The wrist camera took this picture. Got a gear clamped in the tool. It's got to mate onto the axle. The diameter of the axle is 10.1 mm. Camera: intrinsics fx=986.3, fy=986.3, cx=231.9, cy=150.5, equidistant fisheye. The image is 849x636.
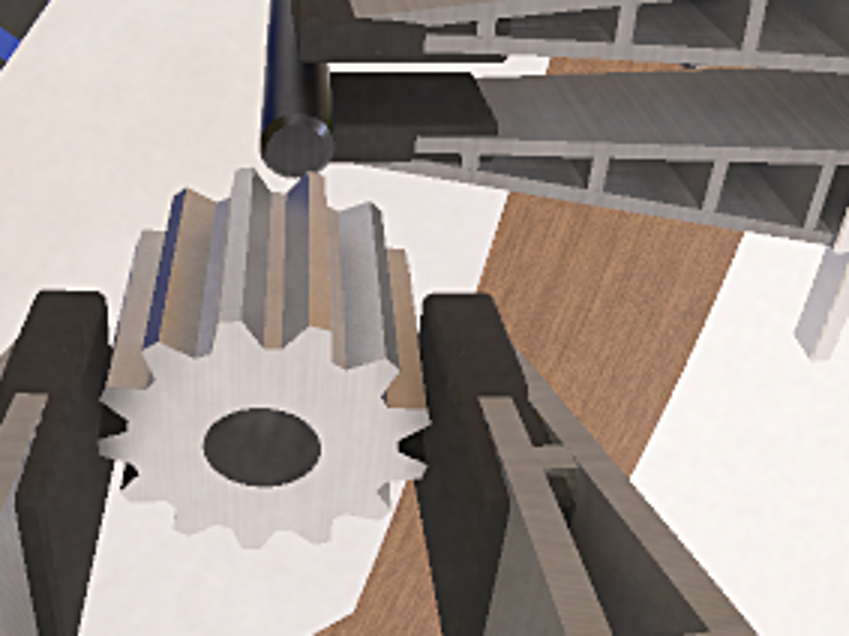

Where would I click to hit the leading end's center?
[269, 286]
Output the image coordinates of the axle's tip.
[296, 151]
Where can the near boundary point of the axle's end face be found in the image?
[297, 124]
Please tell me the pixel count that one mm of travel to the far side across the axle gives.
6.5
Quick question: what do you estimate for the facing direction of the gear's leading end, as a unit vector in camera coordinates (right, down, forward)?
[0.06, -0.50, 0.86]
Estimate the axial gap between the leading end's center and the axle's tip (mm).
29 mm
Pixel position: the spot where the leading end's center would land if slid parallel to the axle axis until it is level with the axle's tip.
[275, 153]
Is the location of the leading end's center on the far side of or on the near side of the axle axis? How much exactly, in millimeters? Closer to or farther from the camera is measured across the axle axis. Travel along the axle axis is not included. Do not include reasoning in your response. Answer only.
0 mm
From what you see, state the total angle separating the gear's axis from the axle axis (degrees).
0.0°
